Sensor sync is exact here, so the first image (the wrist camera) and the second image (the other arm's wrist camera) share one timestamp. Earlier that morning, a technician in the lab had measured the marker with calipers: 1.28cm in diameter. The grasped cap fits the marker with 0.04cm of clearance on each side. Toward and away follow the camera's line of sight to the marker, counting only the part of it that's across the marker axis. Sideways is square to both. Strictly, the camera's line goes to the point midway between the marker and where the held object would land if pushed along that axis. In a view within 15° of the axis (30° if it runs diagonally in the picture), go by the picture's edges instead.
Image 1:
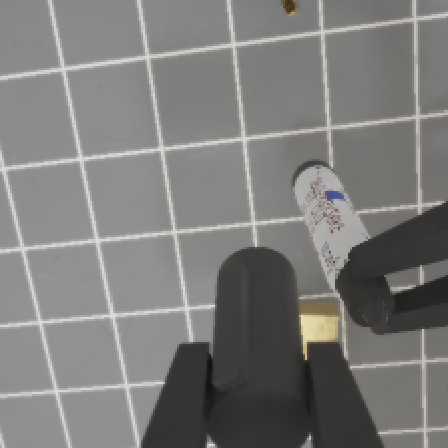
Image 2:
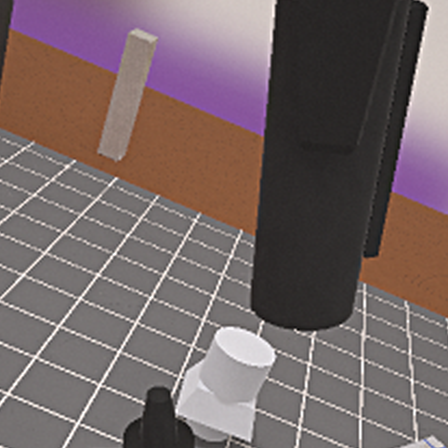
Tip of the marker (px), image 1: [381, 328]
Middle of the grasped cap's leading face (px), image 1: [256, 281]
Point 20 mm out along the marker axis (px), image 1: [404, 379]
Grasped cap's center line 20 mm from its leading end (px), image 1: [257, 336]
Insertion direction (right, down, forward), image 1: [-0.08, -0.60, 0.80]
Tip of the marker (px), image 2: [159, 394]
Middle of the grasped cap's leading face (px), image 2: [300, 307]
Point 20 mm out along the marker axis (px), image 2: [159, 276]
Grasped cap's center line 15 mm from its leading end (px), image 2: [312, 220]
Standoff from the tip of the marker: 1 mm
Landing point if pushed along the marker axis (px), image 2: [299, 311]
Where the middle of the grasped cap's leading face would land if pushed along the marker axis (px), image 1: [256, 279]

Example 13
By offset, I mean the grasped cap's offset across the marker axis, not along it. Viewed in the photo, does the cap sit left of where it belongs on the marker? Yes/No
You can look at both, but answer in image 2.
No

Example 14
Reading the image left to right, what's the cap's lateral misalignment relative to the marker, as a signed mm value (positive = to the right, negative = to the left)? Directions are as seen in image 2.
+21 mm

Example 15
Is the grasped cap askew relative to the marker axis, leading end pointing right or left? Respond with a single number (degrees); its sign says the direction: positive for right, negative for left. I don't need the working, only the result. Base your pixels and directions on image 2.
1.1

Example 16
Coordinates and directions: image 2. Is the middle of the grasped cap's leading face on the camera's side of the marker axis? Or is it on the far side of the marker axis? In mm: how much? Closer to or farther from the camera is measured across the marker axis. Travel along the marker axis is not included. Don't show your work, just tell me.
25 mm to the far side

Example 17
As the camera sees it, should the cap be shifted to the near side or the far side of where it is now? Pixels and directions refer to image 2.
the near side

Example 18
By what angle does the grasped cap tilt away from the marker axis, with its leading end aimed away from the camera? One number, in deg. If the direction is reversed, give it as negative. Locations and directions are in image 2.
-5.7

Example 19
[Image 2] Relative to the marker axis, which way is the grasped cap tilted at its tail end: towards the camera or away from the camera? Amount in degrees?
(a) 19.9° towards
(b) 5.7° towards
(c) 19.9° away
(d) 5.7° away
d
